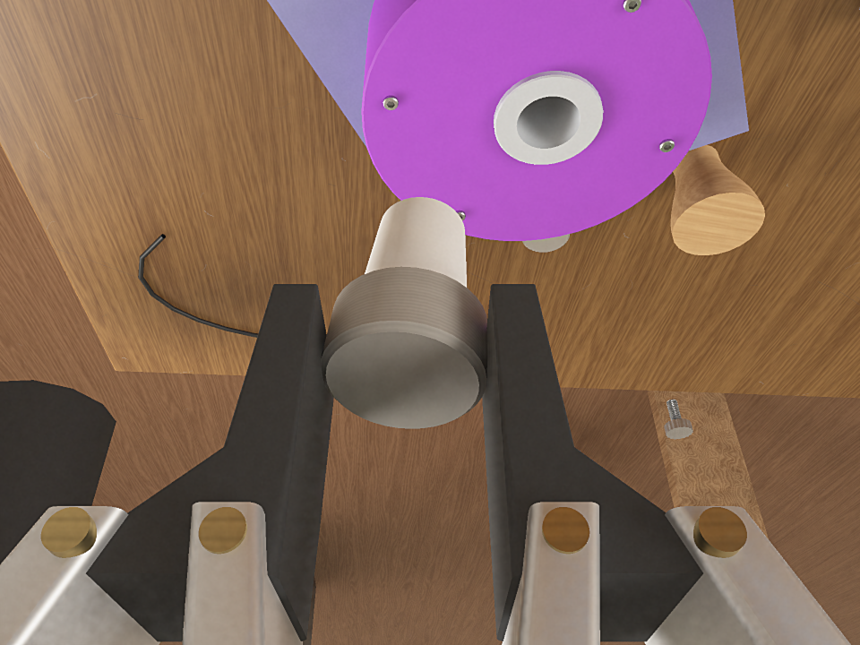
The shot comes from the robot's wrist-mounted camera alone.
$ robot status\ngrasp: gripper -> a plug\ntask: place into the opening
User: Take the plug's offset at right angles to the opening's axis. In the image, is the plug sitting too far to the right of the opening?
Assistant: No

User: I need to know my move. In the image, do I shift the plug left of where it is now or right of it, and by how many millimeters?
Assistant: Right of it, 28 mm

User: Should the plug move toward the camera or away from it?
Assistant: away

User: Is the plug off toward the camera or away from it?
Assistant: toward

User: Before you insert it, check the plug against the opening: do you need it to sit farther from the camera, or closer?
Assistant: Farther

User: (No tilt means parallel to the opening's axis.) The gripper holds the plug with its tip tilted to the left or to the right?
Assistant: The tip is tilted to the right.

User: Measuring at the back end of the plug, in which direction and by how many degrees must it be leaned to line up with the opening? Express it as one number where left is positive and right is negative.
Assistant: -4°

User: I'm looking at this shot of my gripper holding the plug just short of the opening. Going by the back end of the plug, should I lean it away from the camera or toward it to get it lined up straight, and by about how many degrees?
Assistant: Away from the camera, 7°

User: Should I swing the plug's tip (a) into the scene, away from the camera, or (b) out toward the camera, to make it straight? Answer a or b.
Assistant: b

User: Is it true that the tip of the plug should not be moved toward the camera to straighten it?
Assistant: No
